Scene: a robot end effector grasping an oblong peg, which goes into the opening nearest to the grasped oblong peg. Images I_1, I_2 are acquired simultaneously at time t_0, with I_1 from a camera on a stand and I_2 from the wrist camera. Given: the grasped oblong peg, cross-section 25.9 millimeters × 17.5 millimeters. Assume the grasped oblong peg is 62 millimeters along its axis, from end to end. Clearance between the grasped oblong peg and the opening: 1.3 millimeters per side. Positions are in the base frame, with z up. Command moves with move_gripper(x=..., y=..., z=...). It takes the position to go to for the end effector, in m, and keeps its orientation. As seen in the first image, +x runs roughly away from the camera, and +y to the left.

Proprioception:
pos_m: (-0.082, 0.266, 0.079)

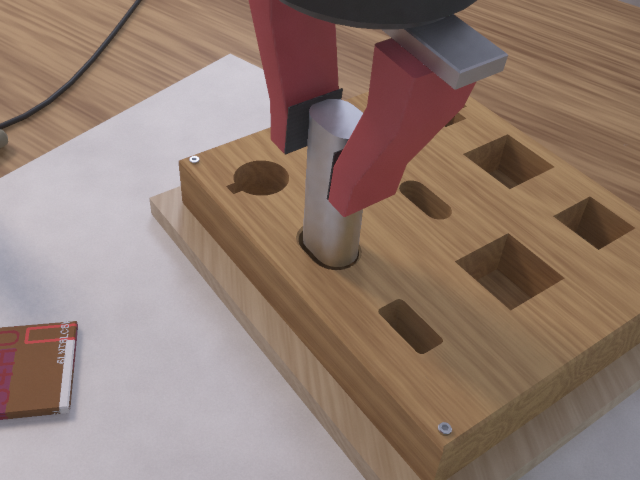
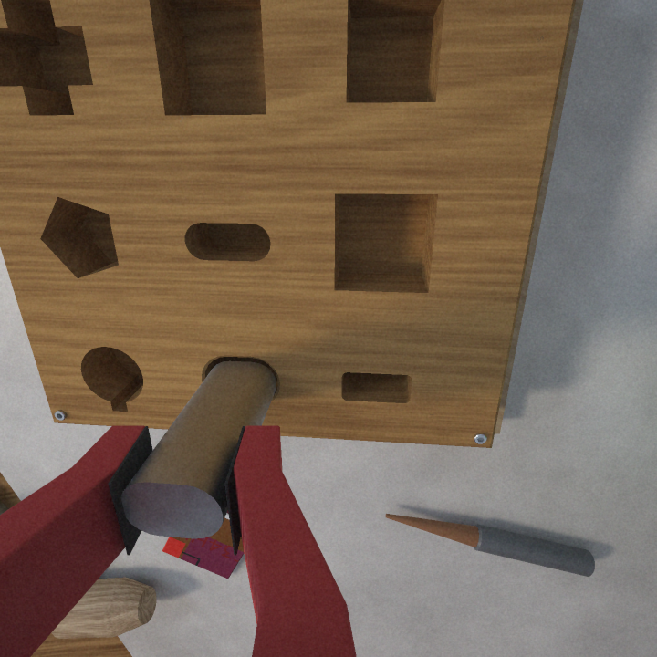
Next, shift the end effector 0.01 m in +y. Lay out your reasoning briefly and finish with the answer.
Now at (-0.082, 0.266, 0.079)
Move by (0.000, 0.010, 0.000)
x: -0.082 + 0.000 = -0.082
y: 0.266 + 0.010 = 0.276
z: 0.079 + 0.000 = 0.079
So: move_gripper(x=-0.082, y=0.276, z=0.079)
